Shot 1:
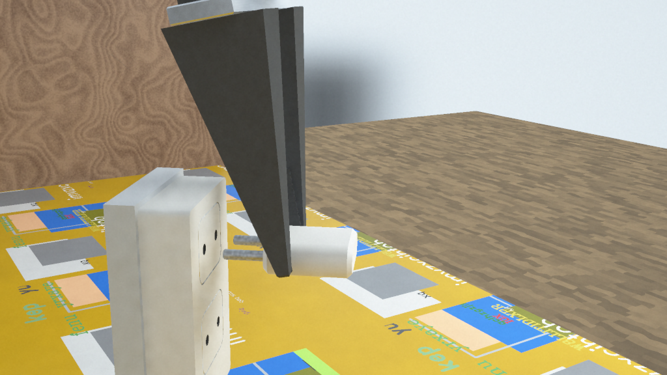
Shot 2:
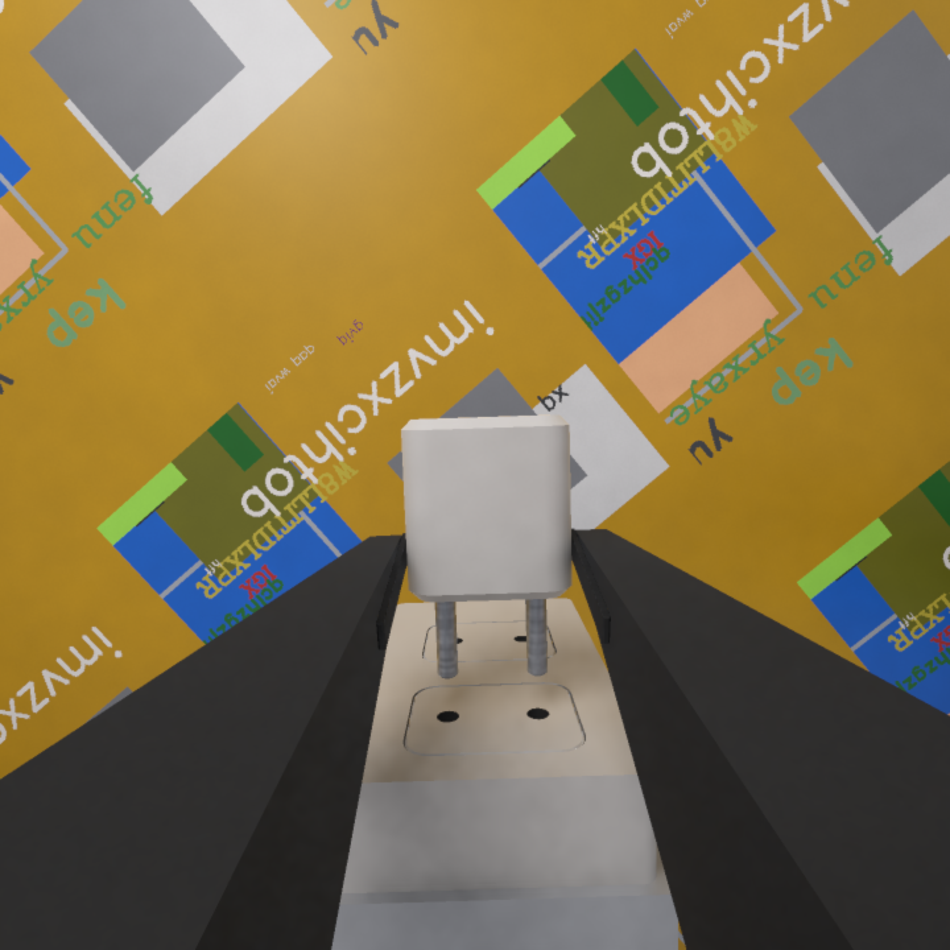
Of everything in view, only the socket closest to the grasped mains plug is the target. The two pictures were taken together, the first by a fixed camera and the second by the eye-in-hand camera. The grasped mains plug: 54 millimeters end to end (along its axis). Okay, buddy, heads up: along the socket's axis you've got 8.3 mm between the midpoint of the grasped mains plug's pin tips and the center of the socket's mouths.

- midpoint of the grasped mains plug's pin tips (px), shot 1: (229, 246)
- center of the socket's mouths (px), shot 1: (210, 242)
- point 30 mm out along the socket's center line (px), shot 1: (278, 245)
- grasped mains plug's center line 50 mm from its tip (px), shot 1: (344, 252)
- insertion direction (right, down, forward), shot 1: [-0.99, -0.04, 0.09]
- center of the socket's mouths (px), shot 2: (493, 715)
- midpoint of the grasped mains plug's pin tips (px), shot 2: (492, 673)
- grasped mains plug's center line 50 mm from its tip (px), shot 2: (485, 438)
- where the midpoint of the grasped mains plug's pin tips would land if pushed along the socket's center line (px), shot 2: (493, 711)
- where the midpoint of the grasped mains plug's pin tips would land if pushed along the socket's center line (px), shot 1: (210, 245)
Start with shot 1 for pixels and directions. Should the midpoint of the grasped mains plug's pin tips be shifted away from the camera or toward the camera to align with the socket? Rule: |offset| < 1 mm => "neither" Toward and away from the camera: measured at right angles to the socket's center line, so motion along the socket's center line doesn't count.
neither
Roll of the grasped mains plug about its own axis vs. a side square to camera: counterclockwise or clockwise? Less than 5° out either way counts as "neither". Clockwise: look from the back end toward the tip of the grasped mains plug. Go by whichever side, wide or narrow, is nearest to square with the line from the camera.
counterclockwise
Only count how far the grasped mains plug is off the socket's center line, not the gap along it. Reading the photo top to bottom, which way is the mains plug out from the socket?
Toward the bottom
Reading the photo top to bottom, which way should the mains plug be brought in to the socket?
Toward the top
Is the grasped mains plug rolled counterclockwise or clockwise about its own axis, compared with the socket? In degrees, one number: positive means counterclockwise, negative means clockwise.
0
